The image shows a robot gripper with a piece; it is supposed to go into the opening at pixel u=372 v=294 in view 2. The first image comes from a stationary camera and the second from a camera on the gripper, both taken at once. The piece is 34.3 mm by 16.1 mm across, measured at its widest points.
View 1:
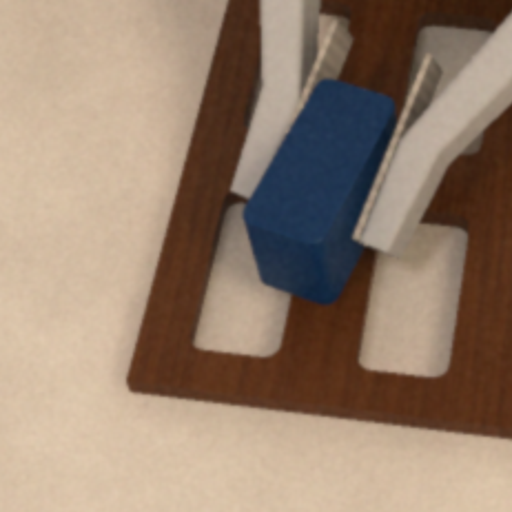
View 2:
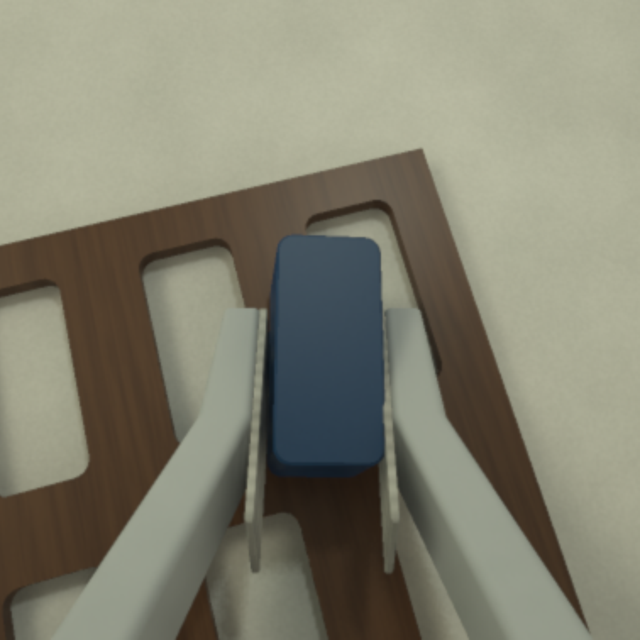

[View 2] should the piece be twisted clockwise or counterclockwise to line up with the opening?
counterclockwise
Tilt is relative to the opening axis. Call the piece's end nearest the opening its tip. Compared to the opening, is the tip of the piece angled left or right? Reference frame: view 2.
Left.
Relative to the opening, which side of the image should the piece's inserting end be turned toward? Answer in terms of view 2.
Right
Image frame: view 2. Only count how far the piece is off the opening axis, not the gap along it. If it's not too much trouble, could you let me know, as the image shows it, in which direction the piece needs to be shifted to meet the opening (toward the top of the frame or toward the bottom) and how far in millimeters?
Toward the top of the frame, 14.6 mm
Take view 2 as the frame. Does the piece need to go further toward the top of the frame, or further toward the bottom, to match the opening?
Further toward the top
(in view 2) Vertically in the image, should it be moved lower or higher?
Higher
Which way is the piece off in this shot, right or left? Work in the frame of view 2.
It's off to the left.
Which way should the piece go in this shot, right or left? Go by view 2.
It should go right.
